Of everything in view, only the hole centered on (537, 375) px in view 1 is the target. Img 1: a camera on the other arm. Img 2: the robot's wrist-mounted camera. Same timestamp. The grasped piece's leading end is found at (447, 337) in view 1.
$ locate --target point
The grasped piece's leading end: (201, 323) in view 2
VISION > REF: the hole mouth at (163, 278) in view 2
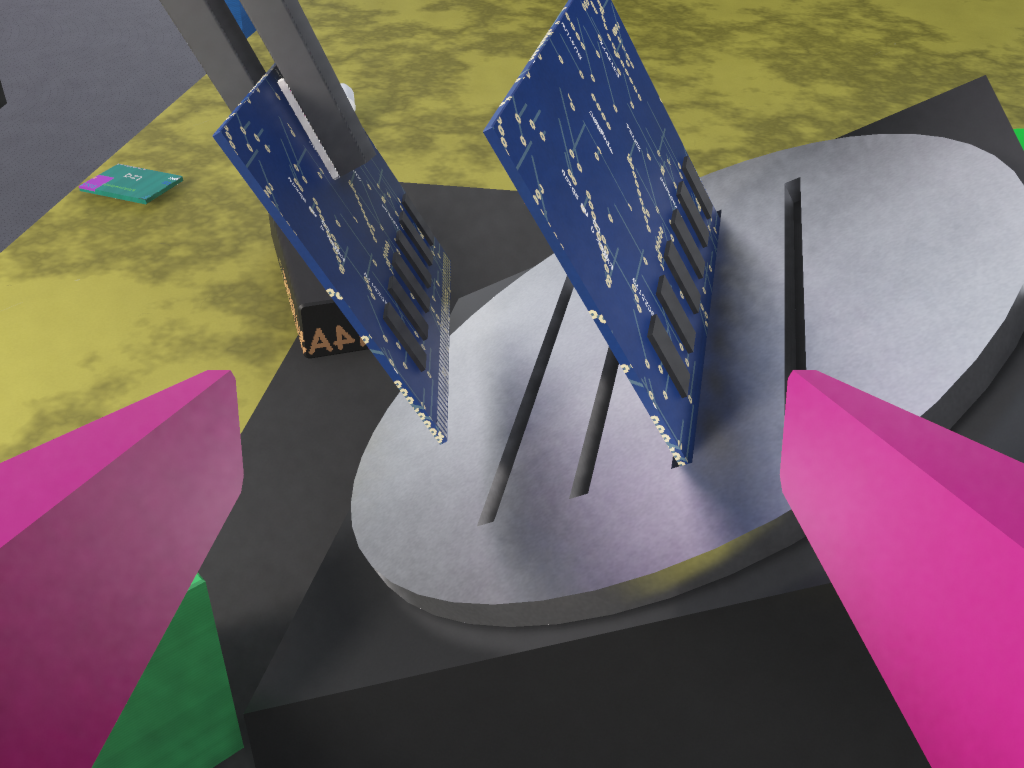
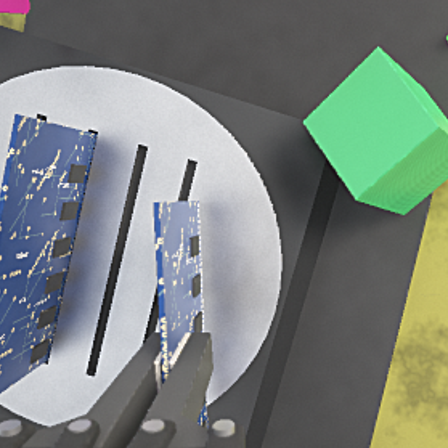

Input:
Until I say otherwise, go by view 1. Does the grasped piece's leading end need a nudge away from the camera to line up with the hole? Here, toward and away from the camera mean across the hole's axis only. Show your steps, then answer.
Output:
View 1: leading end at (447, 337), hole at (537, 375)
View 2: leading end at (201, 323), hole at (163, 278)
Let g be the gap along the axis, d the offset away from view 1's camera, and s the offset to the right in view 1
s ≈ -12.3 mm
In view 1 it looks 18.5 mm out along the axis: 0.91 g + 0.41 d + 0.01 s = 18.5
In view 2 it looks 22.5 mm across the axis (down is positive): 0.93 d - 0.37 s = 22.5
Solving: g = 11.8 mm, d = 19.3 mm
Final answer: No
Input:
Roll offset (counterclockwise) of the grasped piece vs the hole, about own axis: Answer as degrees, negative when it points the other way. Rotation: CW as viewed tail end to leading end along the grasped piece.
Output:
+17
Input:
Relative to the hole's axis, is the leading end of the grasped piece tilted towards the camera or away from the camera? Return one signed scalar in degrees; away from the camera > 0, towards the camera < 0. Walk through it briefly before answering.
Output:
If it were straight, the grasped piece would be seen about 70° from end-on
It's seen about 69° from end-on
Its tail end leans 70 - 69 = 1° towards the camera, so its leading end points away from the camera
Final answer: +1
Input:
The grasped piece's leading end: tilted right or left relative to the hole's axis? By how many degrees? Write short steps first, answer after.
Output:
Leading end at (447, 337)
50 mm back along its center line: (319, 153)
If it were straight, that would be at (321, 150)
The difference has a component of 3.0 px left
At about 4.78 px/mm, that's 3.0 / 4.78 = 0.6 mm
Its tail end leans asin(0.6 / 50) = 1° that way, so its leading end points right
Final answer: Right, 1°
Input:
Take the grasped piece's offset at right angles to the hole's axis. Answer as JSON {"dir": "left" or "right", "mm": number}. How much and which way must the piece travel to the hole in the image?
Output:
{"dir": "right", "mm": 12.3}
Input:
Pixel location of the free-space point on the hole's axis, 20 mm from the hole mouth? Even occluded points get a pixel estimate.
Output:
(490, 301)
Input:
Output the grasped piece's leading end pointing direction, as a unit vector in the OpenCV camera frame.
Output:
[0.50, 0.75, 0.43]
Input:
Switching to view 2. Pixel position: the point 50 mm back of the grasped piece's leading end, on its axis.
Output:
(177, 357)
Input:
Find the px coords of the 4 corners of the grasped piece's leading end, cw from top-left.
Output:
(194, 207), (199, 207), (208, 432), (204, 432)
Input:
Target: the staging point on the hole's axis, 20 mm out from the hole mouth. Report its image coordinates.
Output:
(151, 286)
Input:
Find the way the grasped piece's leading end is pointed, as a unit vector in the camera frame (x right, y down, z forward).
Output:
[-0.05, -0.19, 0.98]
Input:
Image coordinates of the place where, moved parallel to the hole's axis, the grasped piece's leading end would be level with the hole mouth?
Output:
(206, 317)
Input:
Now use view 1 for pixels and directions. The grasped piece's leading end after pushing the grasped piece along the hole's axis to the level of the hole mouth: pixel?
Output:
(473, 376)
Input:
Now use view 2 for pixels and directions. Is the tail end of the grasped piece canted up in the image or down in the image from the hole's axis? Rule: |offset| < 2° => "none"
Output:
none
